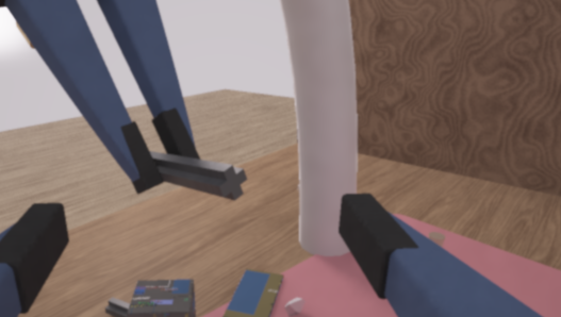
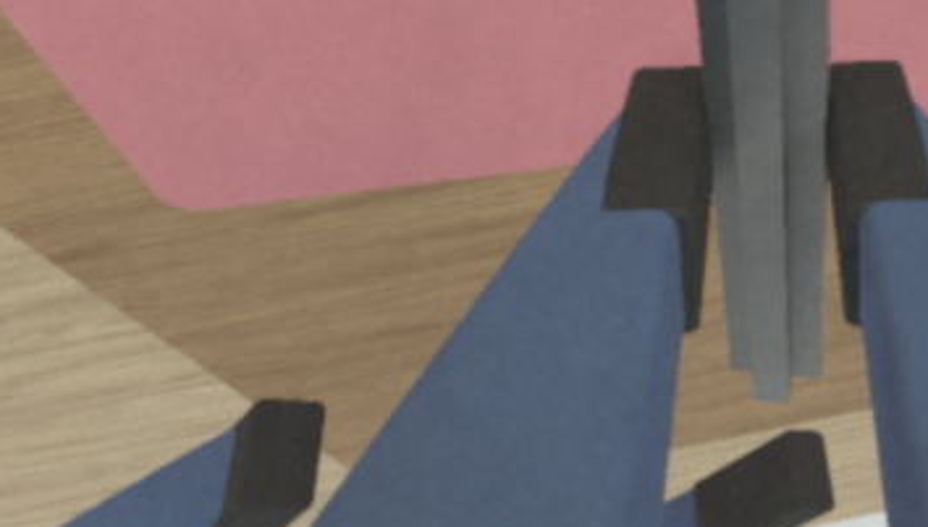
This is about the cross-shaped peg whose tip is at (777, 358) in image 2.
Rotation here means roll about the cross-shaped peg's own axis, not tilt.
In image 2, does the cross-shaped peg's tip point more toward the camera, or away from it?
away
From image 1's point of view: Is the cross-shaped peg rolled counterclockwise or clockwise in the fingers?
counterclockwise
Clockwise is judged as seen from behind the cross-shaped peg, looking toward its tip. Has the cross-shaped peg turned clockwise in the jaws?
yes
